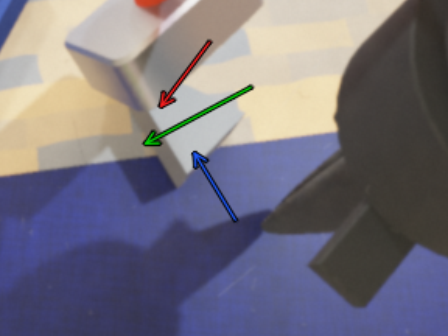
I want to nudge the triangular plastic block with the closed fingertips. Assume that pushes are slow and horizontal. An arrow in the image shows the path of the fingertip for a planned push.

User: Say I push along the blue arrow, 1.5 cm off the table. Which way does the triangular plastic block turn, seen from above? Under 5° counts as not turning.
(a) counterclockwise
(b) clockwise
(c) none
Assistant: c
